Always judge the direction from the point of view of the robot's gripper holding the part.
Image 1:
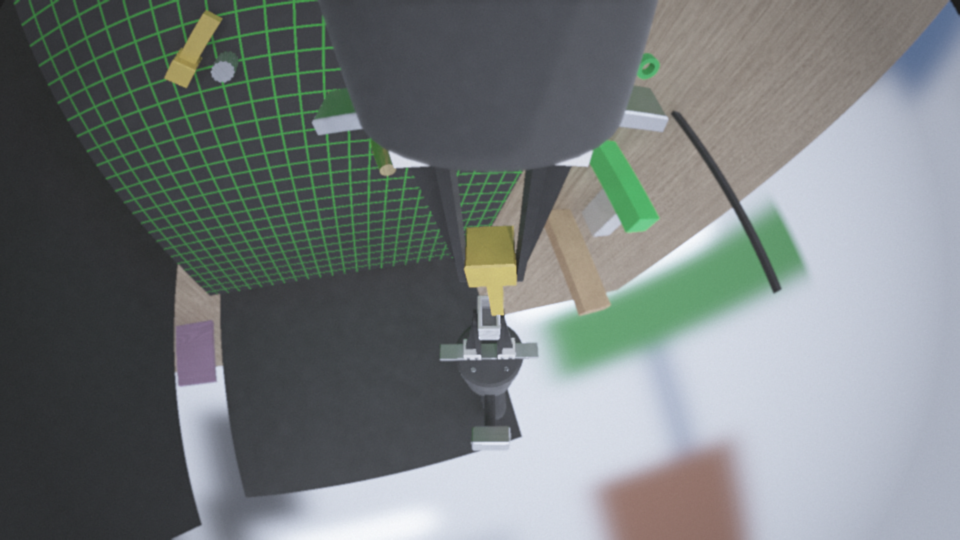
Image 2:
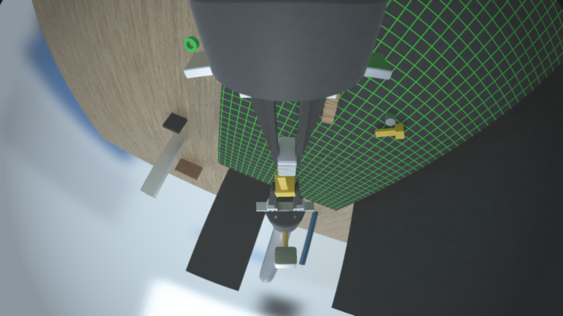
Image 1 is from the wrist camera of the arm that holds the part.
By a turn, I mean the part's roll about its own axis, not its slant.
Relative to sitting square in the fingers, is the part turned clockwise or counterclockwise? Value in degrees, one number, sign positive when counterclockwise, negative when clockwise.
-0.1
